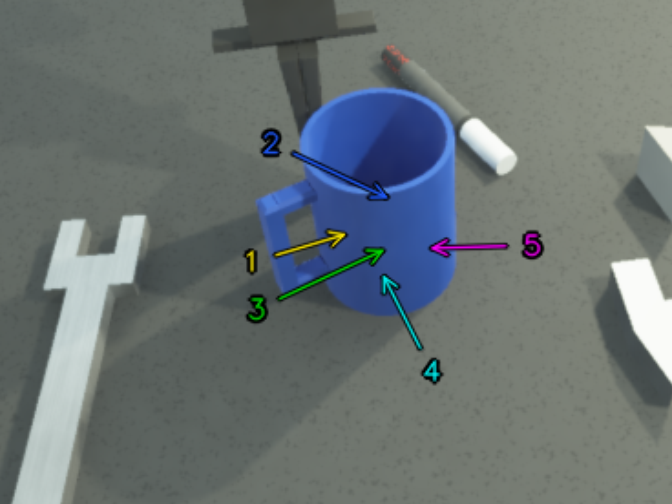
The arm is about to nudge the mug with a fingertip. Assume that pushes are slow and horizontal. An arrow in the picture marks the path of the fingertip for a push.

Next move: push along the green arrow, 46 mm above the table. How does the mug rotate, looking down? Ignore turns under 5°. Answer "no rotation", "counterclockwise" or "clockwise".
counterclockwise
